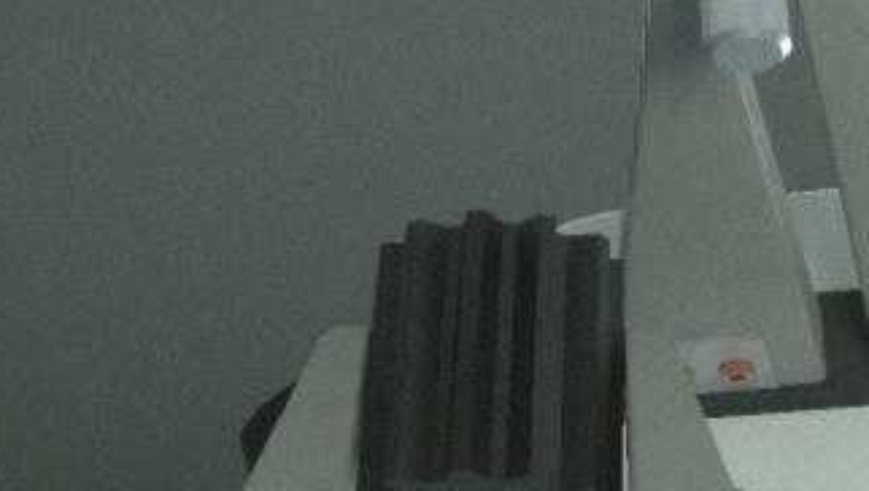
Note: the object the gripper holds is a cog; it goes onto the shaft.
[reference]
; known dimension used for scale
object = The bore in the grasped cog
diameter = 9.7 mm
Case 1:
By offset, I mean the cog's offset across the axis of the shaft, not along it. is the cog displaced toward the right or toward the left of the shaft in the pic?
toward the left
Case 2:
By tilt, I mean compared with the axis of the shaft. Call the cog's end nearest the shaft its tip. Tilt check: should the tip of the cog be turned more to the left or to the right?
left
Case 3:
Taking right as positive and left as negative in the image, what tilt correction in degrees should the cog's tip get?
-2°
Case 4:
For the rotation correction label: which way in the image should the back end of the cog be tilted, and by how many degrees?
Right, 2°
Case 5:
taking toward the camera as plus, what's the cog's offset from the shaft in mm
-19.4 mm
